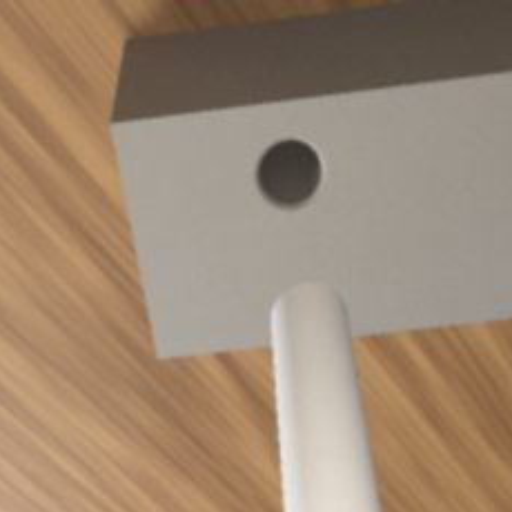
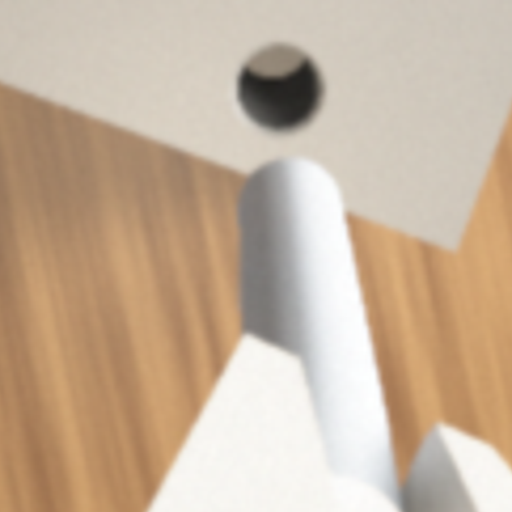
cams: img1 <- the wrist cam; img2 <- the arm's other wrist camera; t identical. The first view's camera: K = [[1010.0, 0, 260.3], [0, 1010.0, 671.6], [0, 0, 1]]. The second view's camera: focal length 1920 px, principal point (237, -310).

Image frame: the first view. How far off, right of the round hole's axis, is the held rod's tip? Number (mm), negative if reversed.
-0.1
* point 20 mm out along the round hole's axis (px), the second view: (281, 123)
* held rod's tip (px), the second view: (288, 208)

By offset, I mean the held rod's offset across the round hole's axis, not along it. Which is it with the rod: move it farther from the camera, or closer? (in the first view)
Move it farther from the camera, 0.9 mm.

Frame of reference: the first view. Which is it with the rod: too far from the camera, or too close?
Too close to the camera, 0.9 mm.
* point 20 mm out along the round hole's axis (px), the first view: (296, 220)
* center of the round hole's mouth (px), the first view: (290, 174)
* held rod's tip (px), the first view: (309, 318)
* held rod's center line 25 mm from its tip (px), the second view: (296, 279)

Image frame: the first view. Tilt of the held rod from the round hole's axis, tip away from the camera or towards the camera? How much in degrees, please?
0°
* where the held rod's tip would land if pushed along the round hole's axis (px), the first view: (289, 169)
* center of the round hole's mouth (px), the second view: (277, 90)
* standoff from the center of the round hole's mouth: 56.2 mm
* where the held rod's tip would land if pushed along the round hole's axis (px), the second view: (276, 96)

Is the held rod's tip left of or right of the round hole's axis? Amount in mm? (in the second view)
0.1 mm left
